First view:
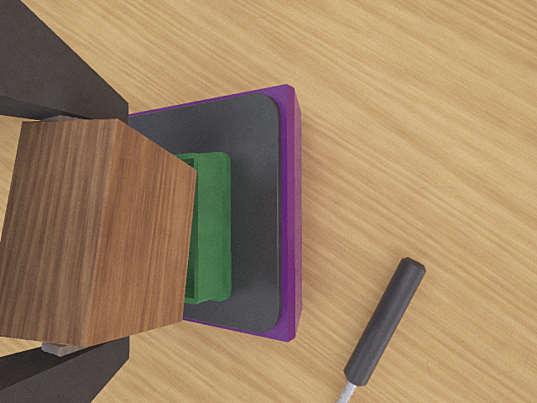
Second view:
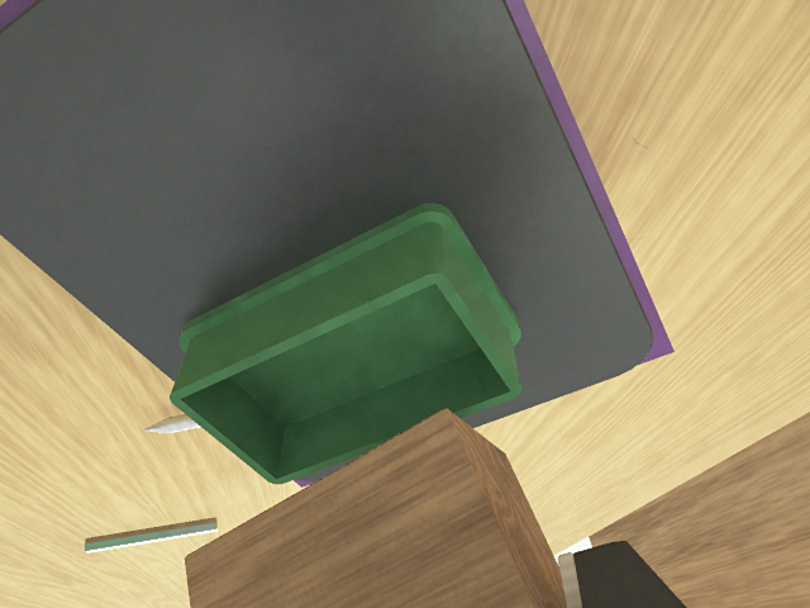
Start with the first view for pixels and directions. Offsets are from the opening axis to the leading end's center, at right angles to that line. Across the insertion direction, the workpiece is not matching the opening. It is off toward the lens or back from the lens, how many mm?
Toward the lens, 9.2 mm.

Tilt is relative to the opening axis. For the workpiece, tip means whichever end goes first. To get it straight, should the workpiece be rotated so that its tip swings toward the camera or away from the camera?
Toward the camera

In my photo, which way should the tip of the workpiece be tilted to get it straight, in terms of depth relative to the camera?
Toward the camera

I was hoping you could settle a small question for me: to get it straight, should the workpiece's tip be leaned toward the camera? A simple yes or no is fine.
Yes

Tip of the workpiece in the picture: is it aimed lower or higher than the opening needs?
lower

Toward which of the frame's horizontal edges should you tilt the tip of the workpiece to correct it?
Toward the top edge

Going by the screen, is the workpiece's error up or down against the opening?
The error is down on the screen.

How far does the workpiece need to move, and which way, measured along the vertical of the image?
4.8 mm toward the top
